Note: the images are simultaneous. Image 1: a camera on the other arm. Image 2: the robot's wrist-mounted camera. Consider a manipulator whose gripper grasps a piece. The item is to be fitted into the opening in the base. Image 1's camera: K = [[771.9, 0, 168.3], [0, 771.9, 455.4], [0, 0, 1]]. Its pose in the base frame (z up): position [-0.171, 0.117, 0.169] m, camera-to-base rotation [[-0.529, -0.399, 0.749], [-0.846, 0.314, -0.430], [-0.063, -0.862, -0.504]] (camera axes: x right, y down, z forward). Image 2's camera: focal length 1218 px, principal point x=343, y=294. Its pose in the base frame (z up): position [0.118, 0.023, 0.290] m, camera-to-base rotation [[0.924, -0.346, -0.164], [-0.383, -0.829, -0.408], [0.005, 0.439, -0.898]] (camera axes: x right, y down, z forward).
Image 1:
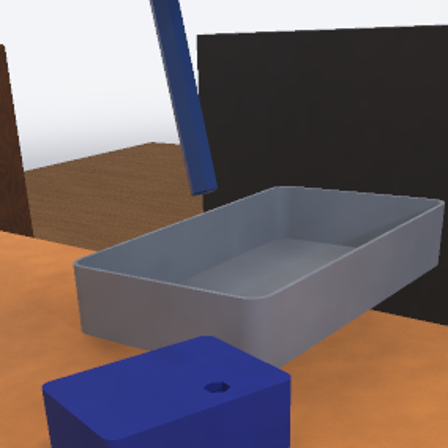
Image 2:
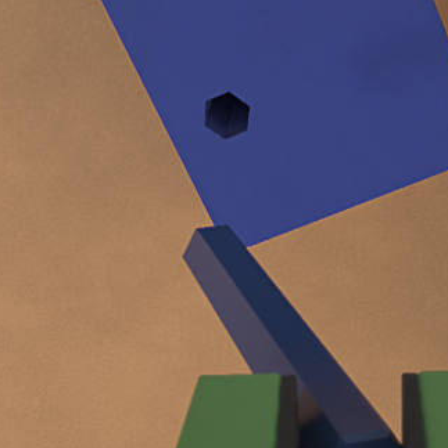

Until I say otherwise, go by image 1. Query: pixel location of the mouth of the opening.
x=216, y=386
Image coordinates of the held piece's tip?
x=204, y=193
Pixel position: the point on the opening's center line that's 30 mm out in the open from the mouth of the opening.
x=214, y=316
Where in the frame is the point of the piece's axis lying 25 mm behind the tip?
x=189, y=120
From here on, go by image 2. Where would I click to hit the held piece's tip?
x=213, y=251
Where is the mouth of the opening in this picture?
x=226, y=116
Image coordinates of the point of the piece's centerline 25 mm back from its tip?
x=246, y=299
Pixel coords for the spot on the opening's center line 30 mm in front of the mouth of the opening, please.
x=214, y=162
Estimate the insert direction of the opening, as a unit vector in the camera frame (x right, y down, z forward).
[0.00, -0.44, 0.90]
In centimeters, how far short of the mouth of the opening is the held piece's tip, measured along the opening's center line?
7.55 cm
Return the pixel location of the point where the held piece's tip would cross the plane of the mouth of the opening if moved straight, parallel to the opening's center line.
x=244, y=110
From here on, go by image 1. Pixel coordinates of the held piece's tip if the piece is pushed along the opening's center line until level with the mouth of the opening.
x=212, y=383
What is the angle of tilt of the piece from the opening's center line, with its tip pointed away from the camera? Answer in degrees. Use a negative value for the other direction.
-15
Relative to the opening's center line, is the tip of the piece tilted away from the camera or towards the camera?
Towards
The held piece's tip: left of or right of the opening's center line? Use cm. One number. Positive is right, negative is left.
-0.19
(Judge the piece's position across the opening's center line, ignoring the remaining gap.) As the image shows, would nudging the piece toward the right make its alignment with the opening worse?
No
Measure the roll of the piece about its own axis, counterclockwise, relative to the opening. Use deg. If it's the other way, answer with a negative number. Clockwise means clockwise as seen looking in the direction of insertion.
-21
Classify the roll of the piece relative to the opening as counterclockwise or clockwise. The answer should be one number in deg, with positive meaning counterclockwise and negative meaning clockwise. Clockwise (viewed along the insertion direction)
-21
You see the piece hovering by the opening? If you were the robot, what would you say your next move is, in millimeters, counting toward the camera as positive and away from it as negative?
+3.6 mm
